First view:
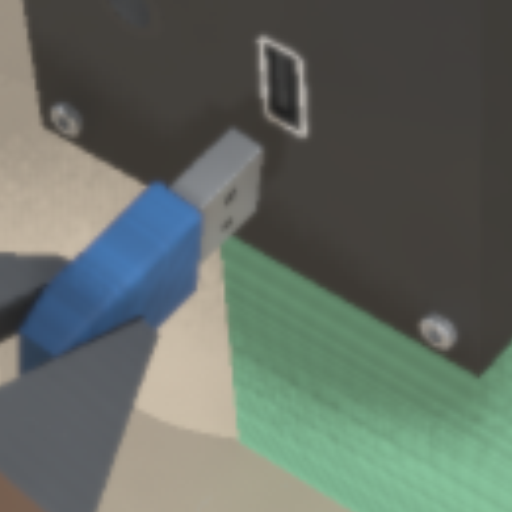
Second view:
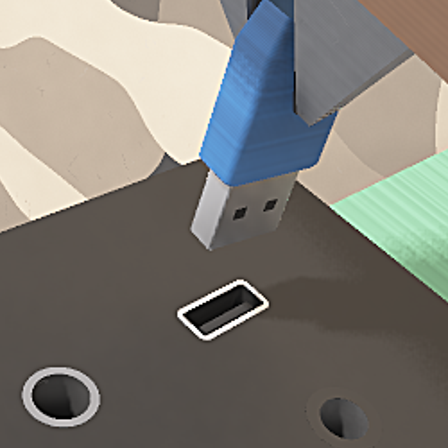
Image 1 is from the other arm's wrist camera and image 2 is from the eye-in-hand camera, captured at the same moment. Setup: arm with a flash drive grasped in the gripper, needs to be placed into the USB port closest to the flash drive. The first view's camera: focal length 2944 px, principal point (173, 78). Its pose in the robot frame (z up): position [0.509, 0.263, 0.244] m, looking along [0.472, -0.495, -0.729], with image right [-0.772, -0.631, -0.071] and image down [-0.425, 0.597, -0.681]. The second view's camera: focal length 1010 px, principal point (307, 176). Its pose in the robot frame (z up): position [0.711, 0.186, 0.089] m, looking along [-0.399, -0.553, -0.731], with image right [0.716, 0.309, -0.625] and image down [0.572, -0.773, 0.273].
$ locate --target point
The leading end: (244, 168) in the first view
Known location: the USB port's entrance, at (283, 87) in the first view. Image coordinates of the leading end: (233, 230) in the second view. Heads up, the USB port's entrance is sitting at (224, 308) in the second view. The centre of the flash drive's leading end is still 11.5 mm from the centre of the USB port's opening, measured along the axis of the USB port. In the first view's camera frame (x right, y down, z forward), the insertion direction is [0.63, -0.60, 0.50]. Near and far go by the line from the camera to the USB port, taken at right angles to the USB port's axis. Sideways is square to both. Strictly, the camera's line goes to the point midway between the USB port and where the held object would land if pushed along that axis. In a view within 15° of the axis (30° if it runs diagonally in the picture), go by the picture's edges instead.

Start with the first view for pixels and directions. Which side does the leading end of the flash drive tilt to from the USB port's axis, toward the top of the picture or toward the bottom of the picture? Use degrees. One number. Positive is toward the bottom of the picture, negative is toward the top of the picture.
0
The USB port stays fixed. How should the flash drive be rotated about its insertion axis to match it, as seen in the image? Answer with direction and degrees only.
counterclockwise 8 degrees
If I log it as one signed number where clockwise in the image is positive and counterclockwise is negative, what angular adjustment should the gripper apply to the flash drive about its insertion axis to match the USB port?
-8°
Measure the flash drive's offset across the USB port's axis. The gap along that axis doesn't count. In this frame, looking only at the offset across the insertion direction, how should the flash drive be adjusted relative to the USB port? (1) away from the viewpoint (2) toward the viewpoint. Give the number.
1
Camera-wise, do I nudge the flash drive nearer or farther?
farther
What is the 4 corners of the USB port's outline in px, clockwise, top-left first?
(263, 40), (297, 59), (302, 132), (269, 114)
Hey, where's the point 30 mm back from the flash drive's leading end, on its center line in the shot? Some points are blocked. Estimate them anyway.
(70, 340)
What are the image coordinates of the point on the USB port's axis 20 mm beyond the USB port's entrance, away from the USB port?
(172, 195)
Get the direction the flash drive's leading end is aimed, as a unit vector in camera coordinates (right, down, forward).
[0.63, -0.60, 0.50]
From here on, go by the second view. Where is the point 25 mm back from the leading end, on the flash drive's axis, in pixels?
(288, 78)
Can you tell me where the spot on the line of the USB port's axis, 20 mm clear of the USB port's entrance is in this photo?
(264, 200)
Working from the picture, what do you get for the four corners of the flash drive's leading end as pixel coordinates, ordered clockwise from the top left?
(189, 230), (257, 211), (276, 231), (208, 251)
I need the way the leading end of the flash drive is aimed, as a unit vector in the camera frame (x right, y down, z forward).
[-0.31, 0.77, 0.55]
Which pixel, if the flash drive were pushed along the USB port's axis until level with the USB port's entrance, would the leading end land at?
(211, 291)
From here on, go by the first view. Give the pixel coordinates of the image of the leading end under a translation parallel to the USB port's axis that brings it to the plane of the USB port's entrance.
(307, 106)
